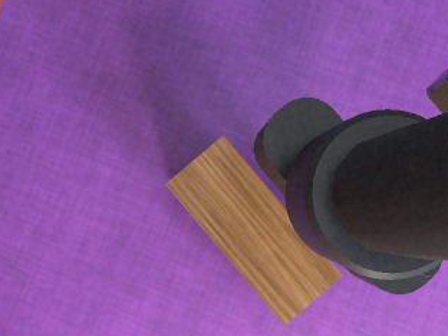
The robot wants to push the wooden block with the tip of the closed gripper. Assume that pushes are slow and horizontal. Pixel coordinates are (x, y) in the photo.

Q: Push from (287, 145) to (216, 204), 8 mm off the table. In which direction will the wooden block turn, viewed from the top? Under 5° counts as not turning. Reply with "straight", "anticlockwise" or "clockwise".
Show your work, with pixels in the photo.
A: In the photo, it goes mostly left.
The center of mass is at (249, 227).
The push's line passes above the center of mass.
Pushing left, above the center of mass, turns it counterclockwise.
Answer: anticlockwise
